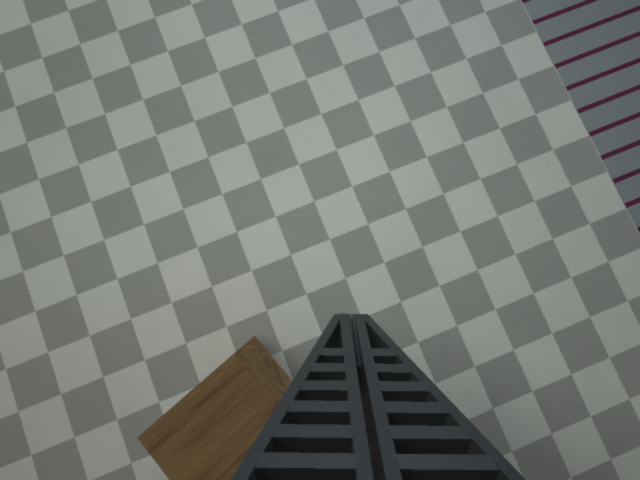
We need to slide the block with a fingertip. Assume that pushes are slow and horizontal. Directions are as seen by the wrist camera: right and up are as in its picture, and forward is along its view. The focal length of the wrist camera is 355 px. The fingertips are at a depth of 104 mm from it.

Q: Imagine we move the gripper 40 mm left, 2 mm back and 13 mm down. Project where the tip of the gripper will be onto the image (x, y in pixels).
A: [213, 374]

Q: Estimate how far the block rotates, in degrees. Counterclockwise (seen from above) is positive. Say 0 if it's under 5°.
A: 36
